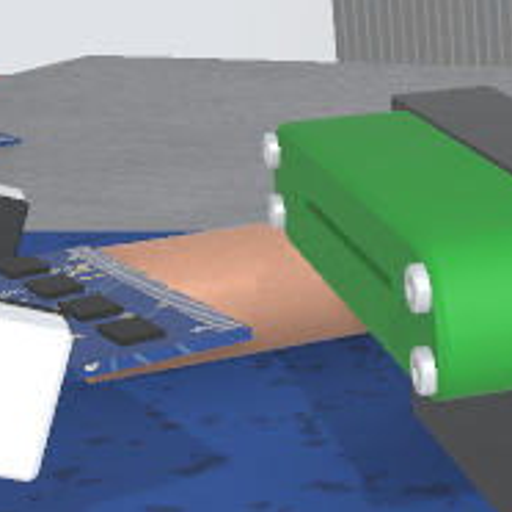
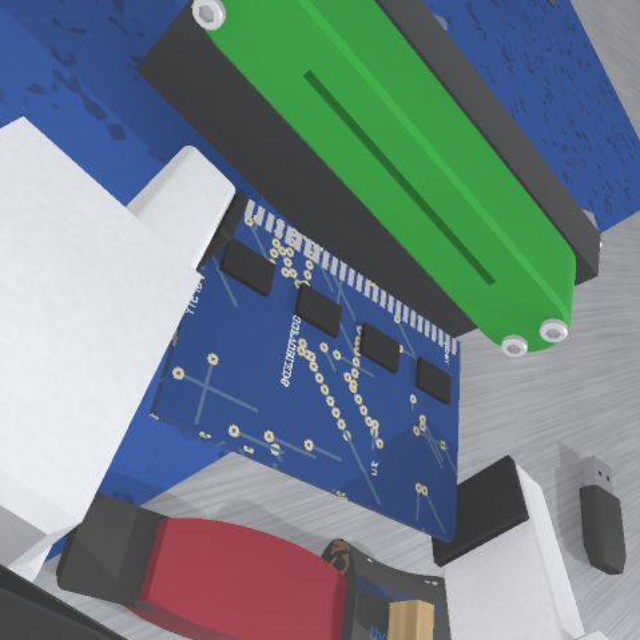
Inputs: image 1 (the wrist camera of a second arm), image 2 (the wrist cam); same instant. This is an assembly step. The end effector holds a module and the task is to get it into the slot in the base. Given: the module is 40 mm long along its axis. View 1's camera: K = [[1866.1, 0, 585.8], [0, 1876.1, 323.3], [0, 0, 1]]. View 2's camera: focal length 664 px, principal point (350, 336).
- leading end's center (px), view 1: (164, 287)
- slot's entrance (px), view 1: (341, 237)
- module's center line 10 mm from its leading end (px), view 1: (95, 302)
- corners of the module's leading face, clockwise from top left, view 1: (91, 245), (249, 325), (250, 337), (92, 256)
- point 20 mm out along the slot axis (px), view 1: (200, 254)
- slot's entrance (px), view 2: (406, 186)
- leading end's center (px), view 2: (354, 273)
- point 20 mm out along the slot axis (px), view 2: (381, 246)
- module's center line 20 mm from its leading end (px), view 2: (341, 369)
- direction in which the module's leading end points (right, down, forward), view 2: [0.11, -0.83, 0.54]
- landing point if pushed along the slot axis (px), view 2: (390, 195)
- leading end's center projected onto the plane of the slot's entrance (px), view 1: (343, 264)
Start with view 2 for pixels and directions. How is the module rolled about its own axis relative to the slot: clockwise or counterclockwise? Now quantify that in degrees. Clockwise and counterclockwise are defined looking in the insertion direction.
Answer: 0°
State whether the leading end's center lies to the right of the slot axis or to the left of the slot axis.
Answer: left
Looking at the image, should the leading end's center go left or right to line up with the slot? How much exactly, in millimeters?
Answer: 2.4 mm right
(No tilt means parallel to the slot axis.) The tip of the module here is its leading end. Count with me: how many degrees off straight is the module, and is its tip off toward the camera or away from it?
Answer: 8 degrees, toward the camera.
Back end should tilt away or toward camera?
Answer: toward
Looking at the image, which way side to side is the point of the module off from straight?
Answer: Left
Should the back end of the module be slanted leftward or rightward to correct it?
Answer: It should be slanted leftward.
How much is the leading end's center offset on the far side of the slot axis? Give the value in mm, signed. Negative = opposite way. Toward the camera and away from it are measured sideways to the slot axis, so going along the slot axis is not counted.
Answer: 3.4
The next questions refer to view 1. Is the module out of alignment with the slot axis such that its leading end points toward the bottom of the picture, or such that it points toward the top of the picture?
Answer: up
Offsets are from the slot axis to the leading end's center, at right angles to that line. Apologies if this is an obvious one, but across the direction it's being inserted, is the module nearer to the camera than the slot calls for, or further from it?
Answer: further
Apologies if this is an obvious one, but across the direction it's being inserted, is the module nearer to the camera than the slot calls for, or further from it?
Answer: further
